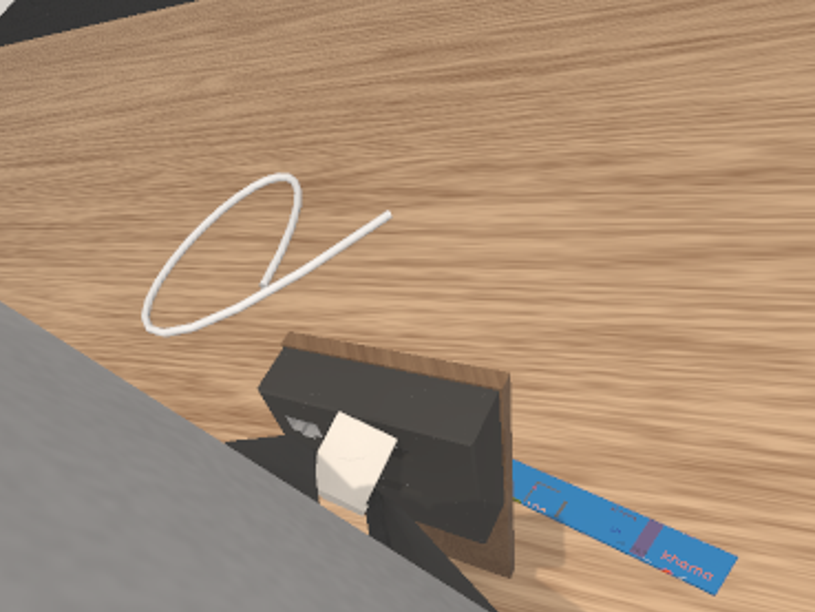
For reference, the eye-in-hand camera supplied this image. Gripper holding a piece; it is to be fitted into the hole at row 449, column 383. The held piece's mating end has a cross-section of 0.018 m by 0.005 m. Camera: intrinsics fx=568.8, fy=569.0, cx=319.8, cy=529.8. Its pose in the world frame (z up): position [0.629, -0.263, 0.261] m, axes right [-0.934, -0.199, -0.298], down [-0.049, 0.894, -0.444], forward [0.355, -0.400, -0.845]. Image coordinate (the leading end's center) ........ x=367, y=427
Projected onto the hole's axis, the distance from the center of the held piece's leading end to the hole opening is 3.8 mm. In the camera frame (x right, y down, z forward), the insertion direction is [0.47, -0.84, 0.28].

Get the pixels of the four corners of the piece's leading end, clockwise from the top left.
x=338, y=410, x=398, y=438, x=394, y=445, x=337, y=417

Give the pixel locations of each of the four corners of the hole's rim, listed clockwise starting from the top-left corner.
x=354, y=436, x=409, y=451, x=413, y=462, x=359, y=446

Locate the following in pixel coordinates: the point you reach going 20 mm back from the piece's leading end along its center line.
x=335, y=489

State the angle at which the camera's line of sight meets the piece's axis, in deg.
67 deg

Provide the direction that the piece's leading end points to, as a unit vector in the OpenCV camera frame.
[0.44, -0.88, 0.20]

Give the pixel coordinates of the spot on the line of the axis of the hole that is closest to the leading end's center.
x=378, y=459

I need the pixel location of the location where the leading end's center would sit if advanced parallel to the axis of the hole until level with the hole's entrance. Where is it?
x=373, y=417

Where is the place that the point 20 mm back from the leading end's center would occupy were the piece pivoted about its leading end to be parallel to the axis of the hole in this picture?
x=334, y=486

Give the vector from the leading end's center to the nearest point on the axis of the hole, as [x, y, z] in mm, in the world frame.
[0.4, -0.1, -15.9]

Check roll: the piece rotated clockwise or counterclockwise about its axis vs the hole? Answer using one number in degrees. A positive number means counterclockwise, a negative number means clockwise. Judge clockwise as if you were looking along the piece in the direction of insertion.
-25

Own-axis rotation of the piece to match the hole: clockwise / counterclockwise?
Counterclockwise

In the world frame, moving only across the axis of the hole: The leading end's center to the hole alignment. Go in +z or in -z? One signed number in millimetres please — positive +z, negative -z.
-16

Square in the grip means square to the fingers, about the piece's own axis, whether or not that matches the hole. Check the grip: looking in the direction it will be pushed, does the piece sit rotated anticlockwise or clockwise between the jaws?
It sits rotated anticlockwise between the jaws.

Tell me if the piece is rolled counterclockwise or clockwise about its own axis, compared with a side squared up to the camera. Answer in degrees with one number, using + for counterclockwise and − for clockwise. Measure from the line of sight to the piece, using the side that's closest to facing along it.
4

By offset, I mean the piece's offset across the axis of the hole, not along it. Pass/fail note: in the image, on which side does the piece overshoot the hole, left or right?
Left

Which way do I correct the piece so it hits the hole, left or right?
right

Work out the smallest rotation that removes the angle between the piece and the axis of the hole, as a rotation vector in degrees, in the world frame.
[5, -2, 0]

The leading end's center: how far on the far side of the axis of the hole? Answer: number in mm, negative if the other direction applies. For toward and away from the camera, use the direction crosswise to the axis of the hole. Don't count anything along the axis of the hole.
-14

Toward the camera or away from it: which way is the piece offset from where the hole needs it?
Toward

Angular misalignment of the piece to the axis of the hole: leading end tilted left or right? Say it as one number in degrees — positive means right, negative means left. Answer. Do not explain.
-2

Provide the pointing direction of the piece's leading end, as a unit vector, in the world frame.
[-0.30, -0.95, 0.09]
